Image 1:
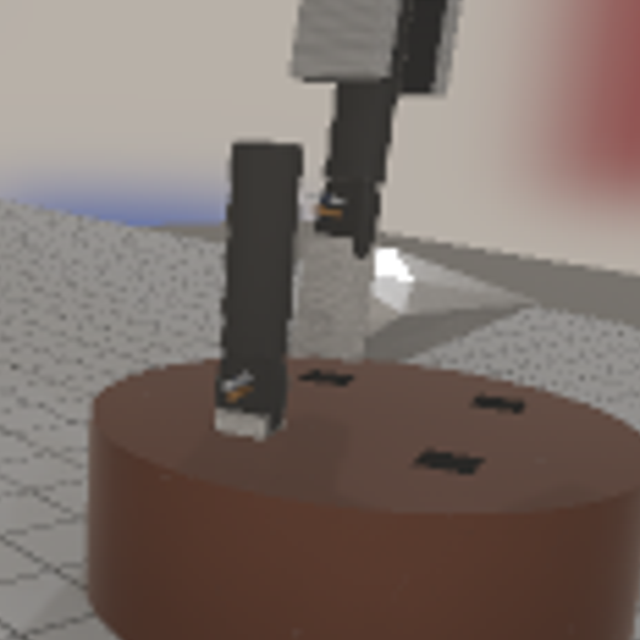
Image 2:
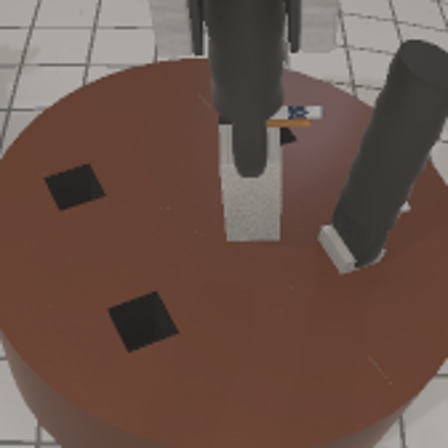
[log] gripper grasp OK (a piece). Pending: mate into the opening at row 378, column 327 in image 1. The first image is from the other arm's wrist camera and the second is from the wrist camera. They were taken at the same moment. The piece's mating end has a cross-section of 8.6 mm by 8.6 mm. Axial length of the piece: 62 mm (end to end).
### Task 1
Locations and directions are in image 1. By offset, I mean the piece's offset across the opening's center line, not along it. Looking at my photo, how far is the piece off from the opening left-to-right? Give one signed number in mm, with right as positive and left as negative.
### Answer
-0.7 mm
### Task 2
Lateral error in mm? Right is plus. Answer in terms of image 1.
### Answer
-0.7 mm
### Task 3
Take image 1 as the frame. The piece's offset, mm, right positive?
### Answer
-0.7 mm
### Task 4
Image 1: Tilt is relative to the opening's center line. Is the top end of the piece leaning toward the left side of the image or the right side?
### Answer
Right side
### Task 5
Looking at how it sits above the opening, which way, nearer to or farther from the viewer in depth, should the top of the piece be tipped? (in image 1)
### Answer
Toward the viewer
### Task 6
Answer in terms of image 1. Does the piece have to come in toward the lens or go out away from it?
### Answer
out
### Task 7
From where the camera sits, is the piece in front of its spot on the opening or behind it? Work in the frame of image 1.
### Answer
in front
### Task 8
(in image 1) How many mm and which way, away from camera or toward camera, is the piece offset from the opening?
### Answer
23.0 mm toward the camera.
